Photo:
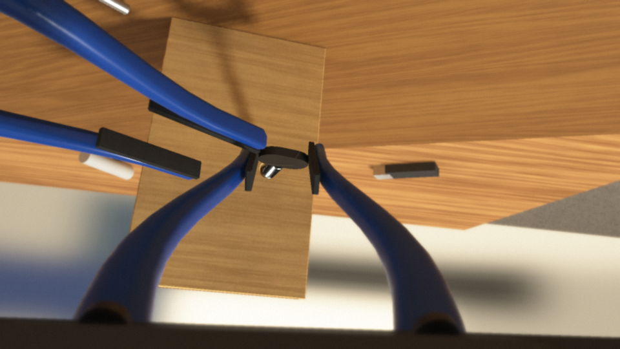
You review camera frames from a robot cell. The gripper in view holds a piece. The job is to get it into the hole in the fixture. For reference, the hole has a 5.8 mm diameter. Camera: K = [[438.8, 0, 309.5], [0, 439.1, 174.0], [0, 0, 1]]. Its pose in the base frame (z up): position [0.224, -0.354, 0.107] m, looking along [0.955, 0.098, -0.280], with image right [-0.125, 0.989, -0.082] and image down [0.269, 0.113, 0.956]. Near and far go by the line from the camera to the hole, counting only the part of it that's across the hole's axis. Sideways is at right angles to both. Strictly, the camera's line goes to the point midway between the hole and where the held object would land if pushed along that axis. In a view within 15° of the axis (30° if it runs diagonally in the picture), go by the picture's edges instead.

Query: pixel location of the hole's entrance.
(267, 169)
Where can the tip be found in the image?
(268, 172)
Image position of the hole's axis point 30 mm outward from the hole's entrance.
(280, 144)
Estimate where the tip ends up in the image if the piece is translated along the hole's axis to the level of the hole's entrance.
(267, 175)
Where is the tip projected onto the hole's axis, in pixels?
(269, 166)
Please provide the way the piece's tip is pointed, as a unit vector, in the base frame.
[0.97, -0.23, 0.02]
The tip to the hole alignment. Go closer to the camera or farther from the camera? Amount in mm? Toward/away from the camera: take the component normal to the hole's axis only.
2.1 mm farther
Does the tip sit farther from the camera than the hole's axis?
No
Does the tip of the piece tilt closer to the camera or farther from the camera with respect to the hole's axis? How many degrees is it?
4° closer
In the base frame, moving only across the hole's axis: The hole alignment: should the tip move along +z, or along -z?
-z
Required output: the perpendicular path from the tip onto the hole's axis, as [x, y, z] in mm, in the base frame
[0.0, -0.1, -2.2]
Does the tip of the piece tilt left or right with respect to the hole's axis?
Left
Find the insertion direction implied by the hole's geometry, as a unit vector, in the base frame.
[0.99, -0.10, 0.00]
